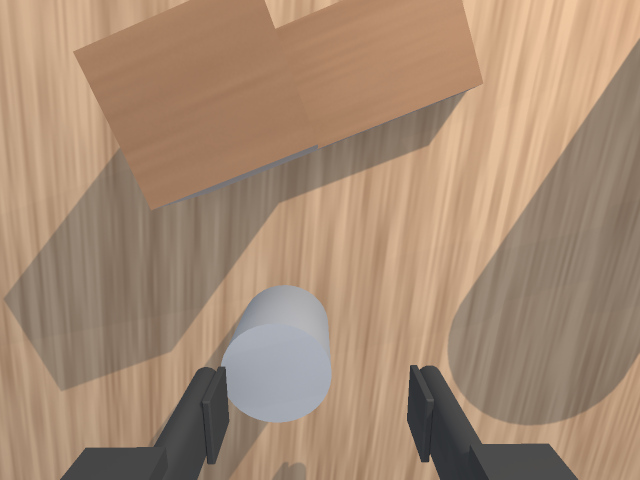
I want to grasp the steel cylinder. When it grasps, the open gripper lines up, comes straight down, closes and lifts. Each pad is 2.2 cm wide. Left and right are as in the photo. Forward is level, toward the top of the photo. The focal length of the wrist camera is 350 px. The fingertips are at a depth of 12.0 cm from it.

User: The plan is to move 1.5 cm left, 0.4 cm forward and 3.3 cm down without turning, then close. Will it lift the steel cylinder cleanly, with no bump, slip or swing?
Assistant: Yes.

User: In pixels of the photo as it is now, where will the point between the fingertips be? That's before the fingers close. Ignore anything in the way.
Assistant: [283, 335]

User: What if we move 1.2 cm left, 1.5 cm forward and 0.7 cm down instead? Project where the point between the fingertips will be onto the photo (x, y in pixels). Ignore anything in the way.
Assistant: [285, 343]

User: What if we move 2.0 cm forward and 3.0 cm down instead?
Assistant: [317, 303]

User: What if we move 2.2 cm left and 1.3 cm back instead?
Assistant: [256, 425]

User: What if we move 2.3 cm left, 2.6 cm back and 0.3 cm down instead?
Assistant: [254, 450]

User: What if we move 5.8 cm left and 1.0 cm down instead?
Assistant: [162, 376]

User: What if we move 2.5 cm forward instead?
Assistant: [318, 326]

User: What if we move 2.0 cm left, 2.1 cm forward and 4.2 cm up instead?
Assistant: [225, 434]
